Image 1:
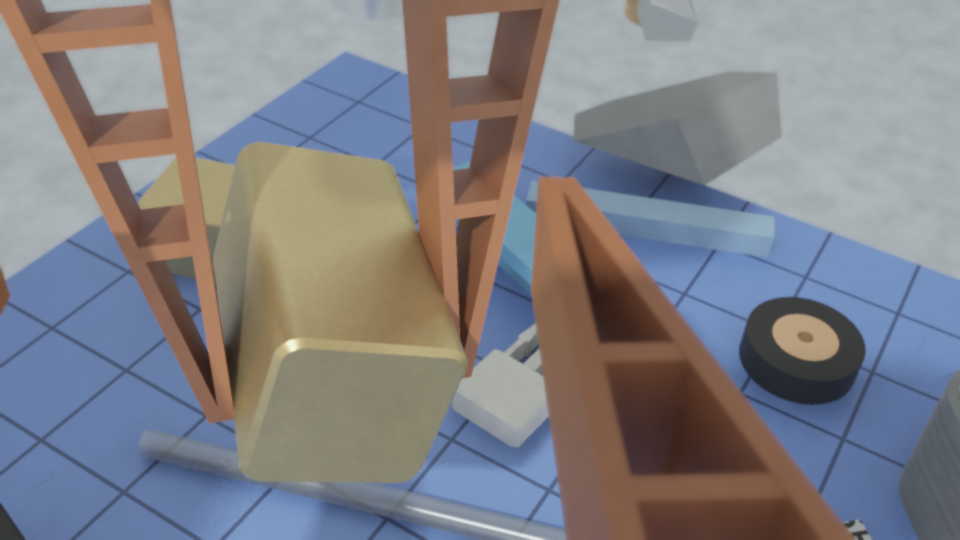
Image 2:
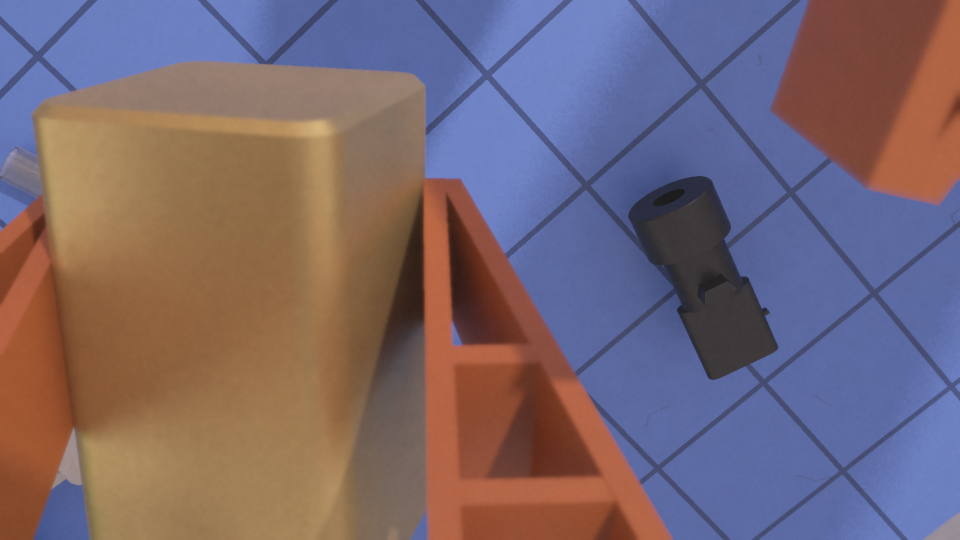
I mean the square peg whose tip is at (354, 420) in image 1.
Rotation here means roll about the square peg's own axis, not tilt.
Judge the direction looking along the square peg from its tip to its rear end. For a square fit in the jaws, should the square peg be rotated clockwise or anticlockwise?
Anticlockwise
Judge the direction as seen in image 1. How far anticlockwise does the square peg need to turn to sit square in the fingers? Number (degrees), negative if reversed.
18
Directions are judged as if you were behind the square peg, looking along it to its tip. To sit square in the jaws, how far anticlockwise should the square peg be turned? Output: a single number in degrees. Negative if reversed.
-18
